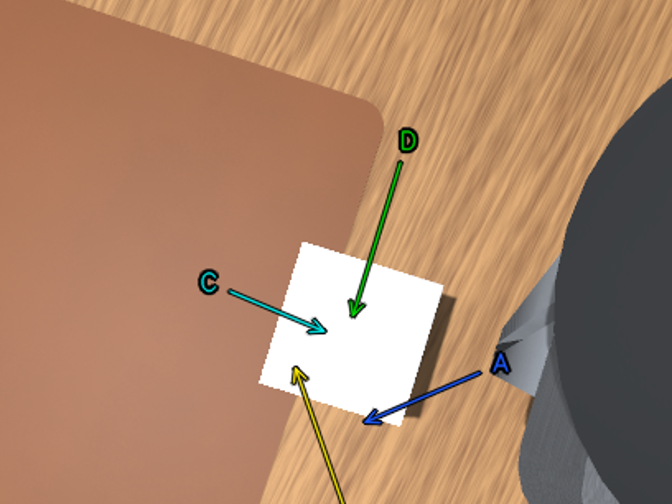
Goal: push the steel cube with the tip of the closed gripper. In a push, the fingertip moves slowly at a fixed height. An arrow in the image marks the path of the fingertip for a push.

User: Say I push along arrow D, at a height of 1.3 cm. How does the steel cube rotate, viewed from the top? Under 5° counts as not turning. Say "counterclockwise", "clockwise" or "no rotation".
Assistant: no rotation

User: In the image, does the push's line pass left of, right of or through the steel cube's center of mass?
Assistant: Through it

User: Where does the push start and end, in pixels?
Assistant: From [400, 162] to [353, 315]
